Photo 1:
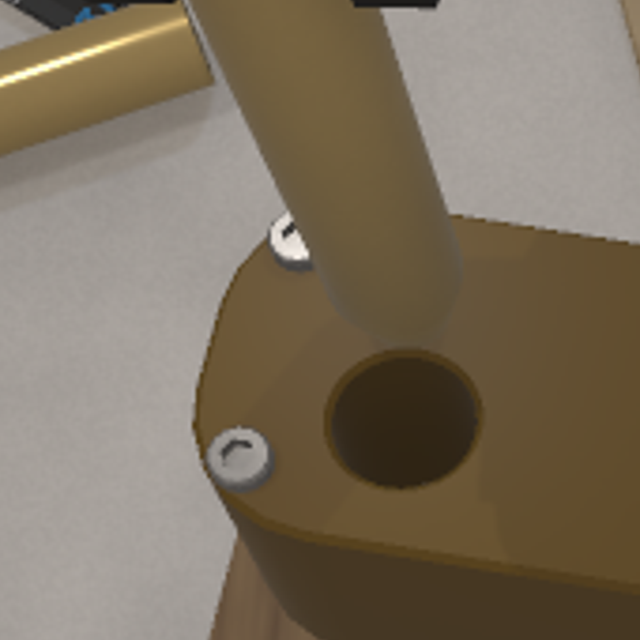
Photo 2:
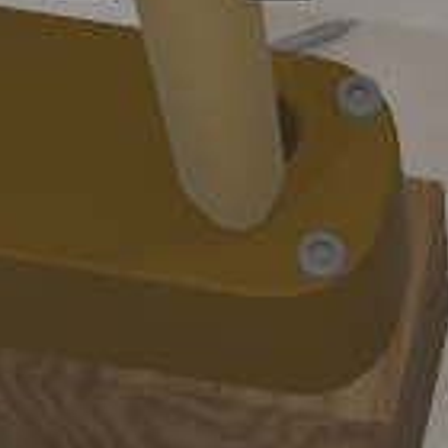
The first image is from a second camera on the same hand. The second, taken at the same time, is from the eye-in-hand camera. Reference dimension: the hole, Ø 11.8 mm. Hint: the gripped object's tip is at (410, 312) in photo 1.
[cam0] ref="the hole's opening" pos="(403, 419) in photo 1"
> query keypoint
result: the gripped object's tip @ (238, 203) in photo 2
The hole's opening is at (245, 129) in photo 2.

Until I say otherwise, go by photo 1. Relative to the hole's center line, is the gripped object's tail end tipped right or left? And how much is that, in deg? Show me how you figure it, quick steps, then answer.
Leading end at (410, 312)
30 mm back along its center line: (326, 102)
If it were straight, that would be at (352, 96)
The difference has a component of 26.7 px left
At about 14.82 px/mm, that's 26.7 / 14.82 = 1.8 mm
Its tail end leans asin(1.8 / 30) = 3° that way, so its leading end points right
Final answer: 3° left
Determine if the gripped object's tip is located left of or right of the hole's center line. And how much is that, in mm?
2.9 mm right
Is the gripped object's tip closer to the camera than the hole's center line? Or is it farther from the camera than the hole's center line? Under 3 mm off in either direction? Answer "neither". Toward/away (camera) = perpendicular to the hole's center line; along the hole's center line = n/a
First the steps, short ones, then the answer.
Photo 1: leading end at (410, 312), hole at (403, 419)
Photo 2: leading end at (238, 203), hole at (245, 129)
Let g be the gap along the axis, d the offset away from photo 1's camera, and s the offset to the right in photo 1
s ≈ 2.9 mm
In photo 1 it looks 8.2 mm out along the axis: 0.46 g + 0.89 d - 0.02 s = 8.2
In photo 2 it looks -7.3 mm out along the axis: 0.56 g - 0.83 d = -7.3
Solving: g = 0.4 mm, d = 9.1 mm
Final answer: farther
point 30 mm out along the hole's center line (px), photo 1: (342, 220)
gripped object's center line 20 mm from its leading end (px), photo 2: (217, 95)
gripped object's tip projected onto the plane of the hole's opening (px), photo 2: (239, 205)
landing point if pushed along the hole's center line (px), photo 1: (411, 314)
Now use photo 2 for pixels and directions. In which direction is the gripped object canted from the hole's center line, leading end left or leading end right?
left
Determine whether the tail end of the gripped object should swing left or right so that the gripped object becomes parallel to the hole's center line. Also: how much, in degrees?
3° left
